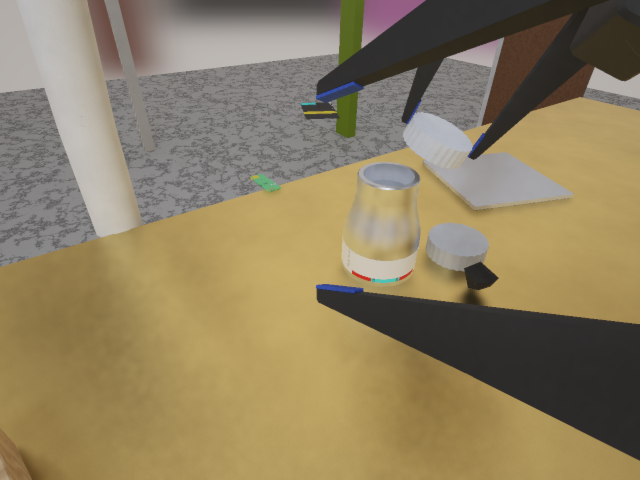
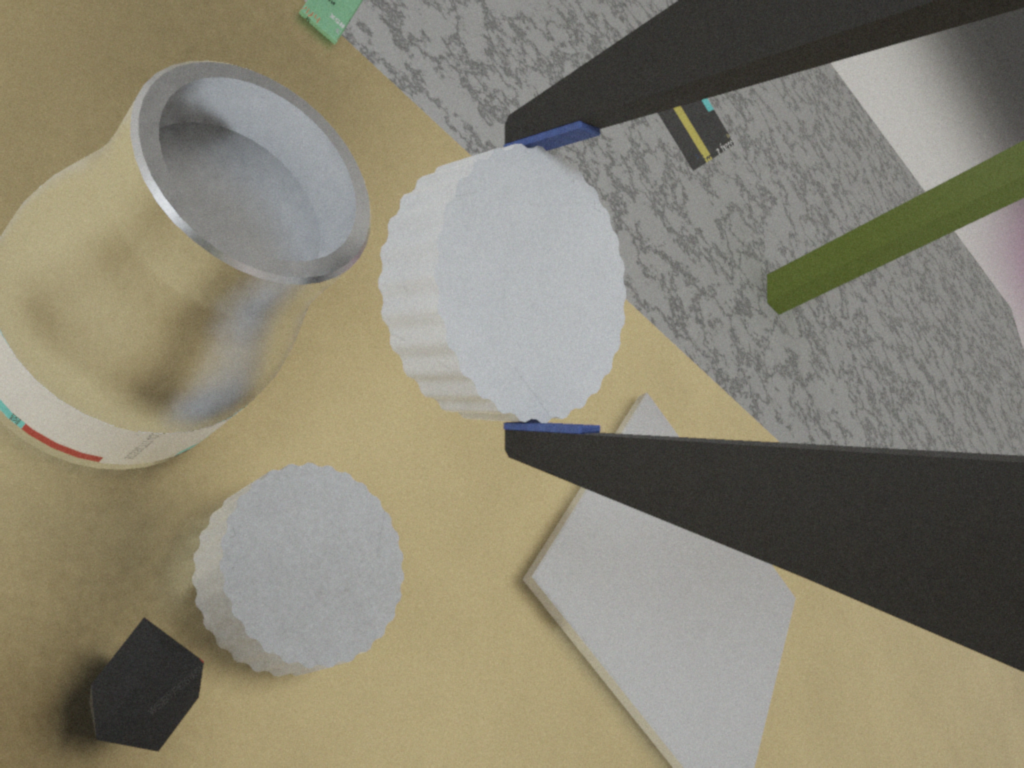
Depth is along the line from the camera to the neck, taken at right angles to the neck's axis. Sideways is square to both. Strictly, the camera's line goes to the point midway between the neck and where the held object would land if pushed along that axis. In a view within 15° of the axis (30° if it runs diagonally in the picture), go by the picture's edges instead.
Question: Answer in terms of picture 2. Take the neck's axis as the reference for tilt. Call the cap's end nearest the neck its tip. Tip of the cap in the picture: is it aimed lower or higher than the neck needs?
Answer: higher

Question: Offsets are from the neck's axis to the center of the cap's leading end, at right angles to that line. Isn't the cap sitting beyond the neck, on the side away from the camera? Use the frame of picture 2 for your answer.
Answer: Yes

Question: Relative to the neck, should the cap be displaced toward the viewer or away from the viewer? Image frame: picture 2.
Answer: Toward the viewer

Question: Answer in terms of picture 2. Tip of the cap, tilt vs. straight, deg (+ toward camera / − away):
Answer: -15.1°

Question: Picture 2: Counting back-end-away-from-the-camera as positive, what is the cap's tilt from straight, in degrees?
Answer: -15.1 degrees

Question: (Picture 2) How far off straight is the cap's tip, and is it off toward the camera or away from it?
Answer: 15.1°, away from the camera

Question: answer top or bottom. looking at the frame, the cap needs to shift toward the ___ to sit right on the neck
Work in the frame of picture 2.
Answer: top
